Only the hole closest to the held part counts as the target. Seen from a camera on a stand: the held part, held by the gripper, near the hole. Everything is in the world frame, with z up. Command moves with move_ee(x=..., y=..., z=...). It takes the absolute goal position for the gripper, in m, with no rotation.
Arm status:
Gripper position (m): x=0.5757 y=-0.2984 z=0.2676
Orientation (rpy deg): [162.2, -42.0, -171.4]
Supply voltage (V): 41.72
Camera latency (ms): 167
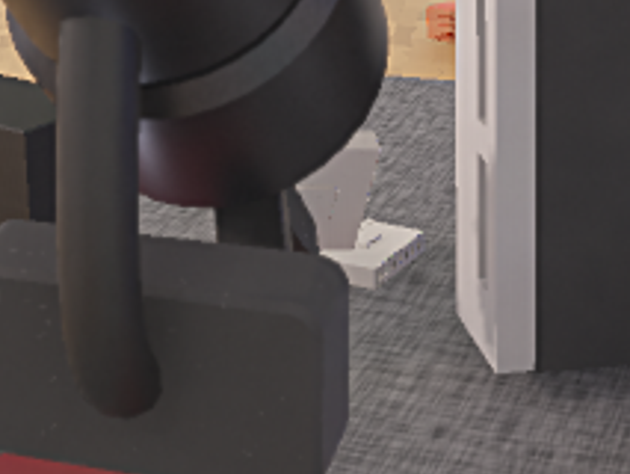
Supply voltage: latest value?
41.72 V
